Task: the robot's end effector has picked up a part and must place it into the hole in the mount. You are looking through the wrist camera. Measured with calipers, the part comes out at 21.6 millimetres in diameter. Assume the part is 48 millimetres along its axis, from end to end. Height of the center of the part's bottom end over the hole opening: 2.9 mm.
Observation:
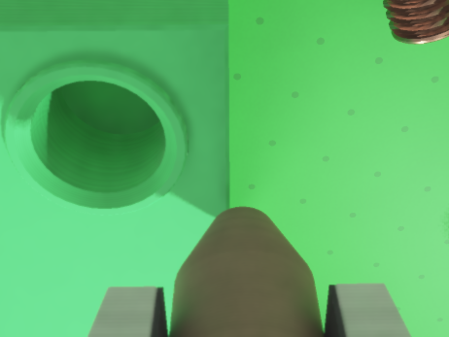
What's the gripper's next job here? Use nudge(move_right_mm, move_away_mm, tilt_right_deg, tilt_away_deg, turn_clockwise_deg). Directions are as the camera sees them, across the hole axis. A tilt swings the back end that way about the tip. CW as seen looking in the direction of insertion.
nudge(-26.3, -11.8, 0, 0, 0)
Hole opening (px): (96, 146)
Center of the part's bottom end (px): (242, 231)
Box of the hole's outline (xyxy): [26, 87, 164, 199]
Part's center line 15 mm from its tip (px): (244, 300)
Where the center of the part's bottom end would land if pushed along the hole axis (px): (241, 219)
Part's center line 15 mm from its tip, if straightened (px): (244, 300)
